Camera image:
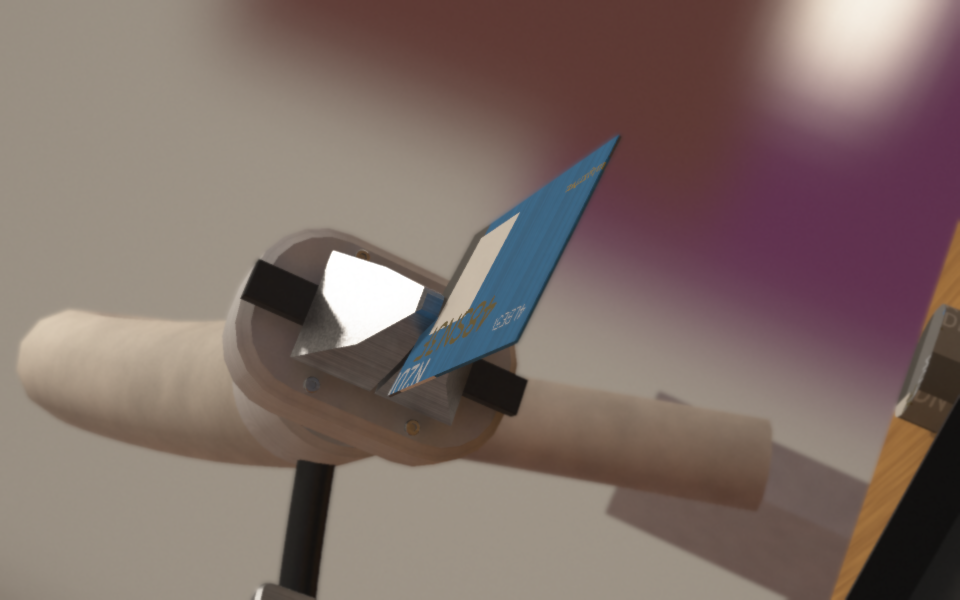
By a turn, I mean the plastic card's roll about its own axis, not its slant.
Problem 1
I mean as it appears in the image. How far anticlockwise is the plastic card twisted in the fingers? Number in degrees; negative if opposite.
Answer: -8
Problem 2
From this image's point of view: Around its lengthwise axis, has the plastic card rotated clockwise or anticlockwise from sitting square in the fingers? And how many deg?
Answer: clockwise, 8°
